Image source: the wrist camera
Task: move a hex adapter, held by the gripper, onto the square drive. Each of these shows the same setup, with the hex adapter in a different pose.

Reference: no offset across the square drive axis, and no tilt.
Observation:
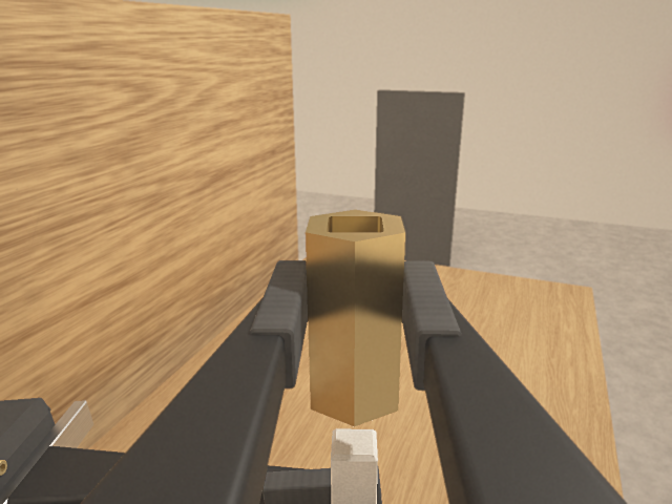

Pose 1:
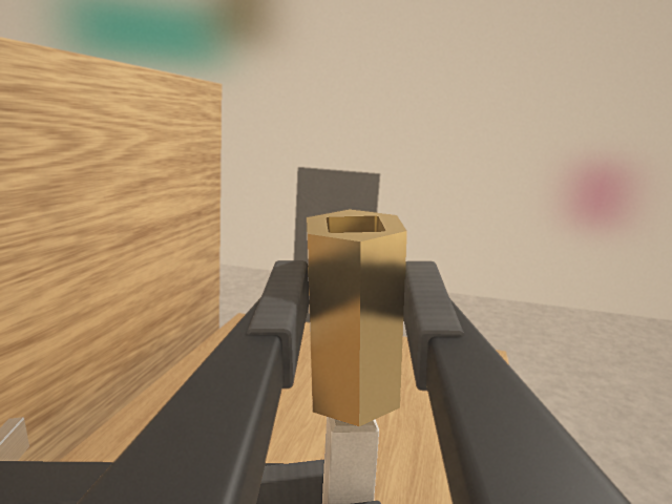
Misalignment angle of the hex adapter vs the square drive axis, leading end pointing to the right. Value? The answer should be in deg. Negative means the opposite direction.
2.9

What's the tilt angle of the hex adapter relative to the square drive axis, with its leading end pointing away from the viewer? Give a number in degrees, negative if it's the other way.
8.9

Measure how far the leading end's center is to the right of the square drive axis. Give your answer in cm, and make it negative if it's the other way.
0.01
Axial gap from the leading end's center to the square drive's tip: 0.57 cm

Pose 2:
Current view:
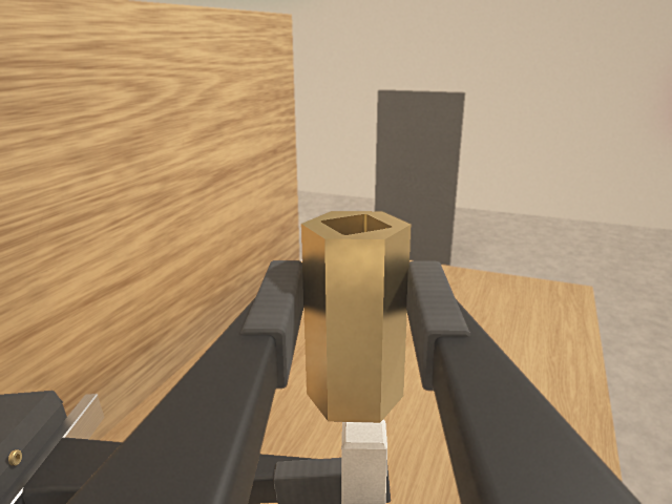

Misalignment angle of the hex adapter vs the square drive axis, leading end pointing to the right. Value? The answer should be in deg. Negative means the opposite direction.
0.0

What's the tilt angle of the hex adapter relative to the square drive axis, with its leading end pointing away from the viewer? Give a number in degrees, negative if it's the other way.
0.0

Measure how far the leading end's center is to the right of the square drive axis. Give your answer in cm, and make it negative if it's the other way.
-0.27
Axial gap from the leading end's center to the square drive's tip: 1.44 cm

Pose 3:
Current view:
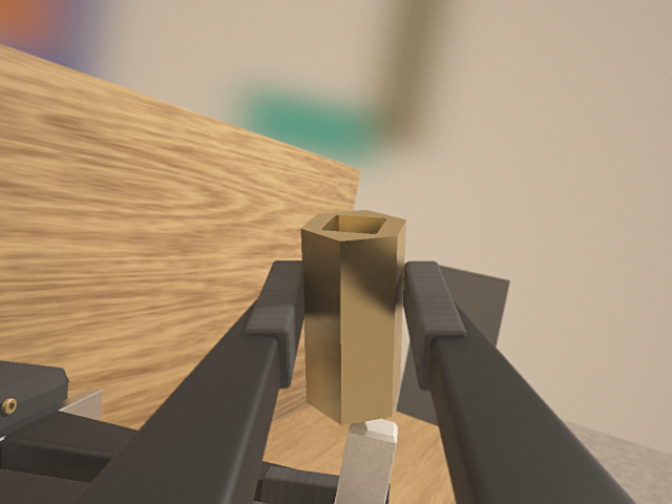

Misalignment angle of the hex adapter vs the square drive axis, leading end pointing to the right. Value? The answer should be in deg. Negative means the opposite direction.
8.2

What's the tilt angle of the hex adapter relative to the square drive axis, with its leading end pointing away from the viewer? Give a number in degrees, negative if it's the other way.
18.7

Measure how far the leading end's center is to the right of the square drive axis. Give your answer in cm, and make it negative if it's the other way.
-0.67
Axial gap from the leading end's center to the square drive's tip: 0.61 cm

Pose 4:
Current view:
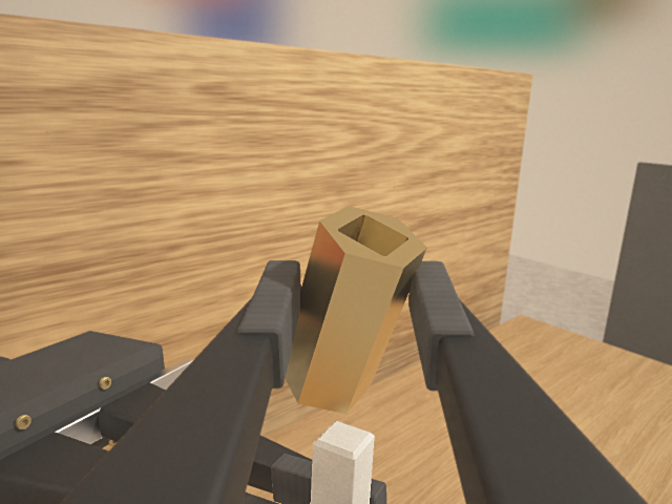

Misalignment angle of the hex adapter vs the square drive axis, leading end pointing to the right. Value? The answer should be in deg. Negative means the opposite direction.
-12.2

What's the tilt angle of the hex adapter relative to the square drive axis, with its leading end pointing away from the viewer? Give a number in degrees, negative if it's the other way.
17.7

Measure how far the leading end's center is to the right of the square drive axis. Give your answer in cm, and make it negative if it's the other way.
-0.62
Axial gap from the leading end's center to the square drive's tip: 1.17 cm

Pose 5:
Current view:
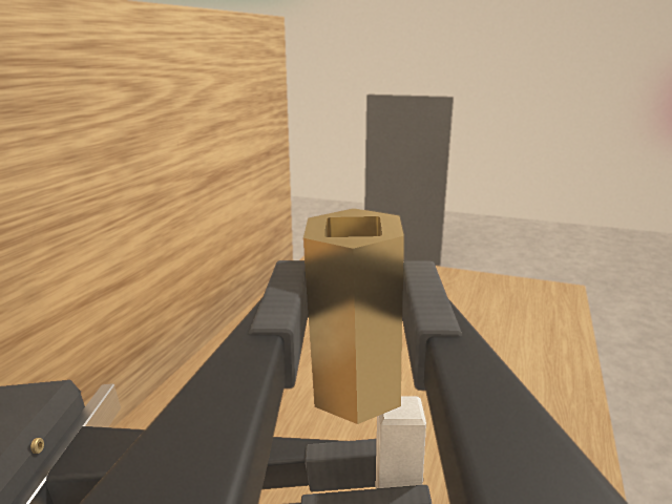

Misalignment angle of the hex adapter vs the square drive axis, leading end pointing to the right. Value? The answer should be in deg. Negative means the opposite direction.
1.2

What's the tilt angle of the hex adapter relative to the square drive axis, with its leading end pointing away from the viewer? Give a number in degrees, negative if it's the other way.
4.6

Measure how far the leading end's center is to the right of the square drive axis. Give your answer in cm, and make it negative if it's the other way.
-1.22
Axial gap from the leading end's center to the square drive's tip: 0.75 cm
